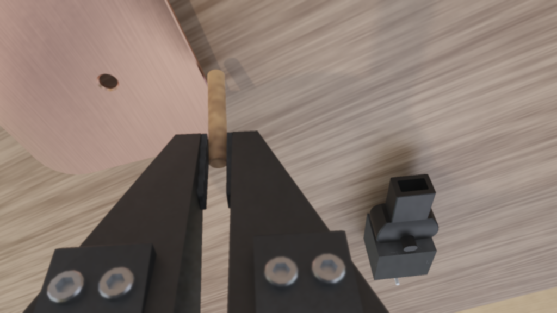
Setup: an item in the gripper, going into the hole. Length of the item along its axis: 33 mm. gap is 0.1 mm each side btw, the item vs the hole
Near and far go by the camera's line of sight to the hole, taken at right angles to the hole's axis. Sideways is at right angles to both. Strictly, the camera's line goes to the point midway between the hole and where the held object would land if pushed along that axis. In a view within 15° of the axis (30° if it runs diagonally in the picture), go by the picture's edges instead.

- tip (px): (216, 74)
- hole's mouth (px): (107, 82)
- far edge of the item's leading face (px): (214, 80)
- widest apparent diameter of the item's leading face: 17 px
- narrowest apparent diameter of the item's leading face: 12 px
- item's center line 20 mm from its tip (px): (217, 125)
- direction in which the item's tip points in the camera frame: [-0.10, -0.85, 0.52]
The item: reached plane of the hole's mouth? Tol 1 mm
yes
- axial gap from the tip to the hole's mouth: 0.6 mm
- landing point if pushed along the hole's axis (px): (216, 73)
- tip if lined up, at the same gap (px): (107, 83)
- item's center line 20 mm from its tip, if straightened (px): (214, 116)
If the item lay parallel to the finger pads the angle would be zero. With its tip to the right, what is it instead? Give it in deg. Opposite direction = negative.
-1
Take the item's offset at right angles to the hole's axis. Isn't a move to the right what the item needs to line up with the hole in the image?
No
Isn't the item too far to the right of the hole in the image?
Yes
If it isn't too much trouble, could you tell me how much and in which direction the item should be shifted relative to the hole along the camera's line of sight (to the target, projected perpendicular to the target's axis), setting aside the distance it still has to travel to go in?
13.2 mm away from the camera
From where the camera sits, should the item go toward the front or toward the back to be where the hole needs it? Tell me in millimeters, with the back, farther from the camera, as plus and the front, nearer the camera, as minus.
+13.2 mm
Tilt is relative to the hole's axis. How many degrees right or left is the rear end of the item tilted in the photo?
5° right.
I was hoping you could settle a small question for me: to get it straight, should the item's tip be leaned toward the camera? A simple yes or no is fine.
No
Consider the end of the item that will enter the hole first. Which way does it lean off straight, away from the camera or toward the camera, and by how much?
Toward the camera, 11°
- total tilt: 12°
